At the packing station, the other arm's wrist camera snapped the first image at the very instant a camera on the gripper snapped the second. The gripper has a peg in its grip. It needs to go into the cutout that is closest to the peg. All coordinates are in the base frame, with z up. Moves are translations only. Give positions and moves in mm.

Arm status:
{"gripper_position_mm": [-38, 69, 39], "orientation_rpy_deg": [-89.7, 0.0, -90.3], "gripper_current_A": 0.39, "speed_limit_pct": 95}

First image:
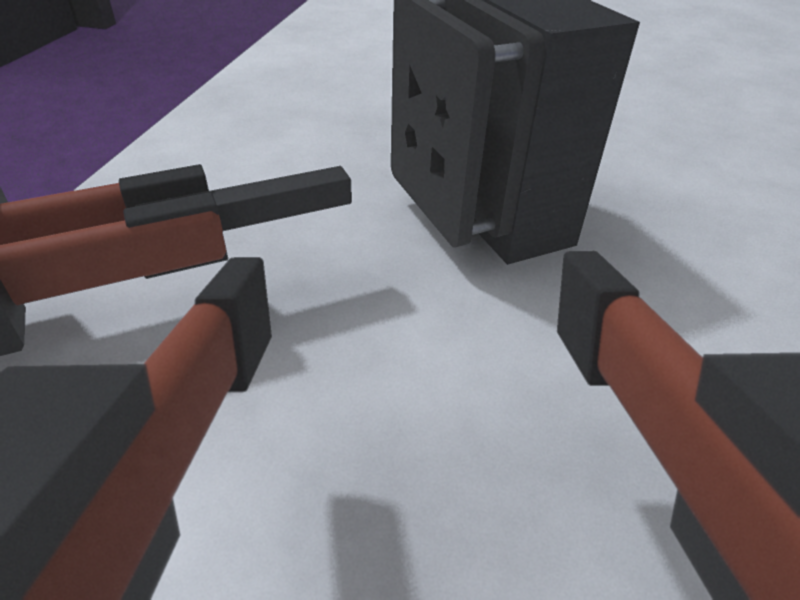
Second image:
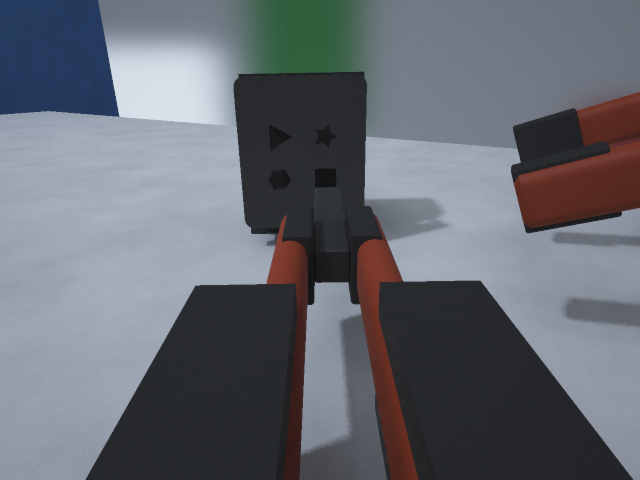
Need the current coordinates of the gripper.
[-38, 69, 39]
